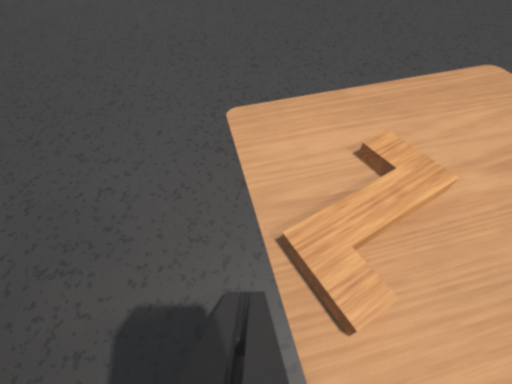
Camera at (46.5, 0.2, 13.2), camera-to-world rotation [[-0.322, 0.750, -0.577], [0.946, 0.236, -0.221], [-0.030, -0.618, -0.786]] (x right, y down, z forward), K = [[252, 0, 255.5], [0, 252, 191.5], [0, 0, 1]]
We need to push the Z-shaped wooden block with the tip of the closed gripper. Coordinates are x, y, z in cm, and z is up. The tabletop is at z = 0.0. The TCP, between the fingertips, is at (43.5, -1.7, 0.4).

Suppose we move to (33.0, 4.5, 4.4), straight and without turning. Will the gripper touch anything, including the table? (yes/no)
yes
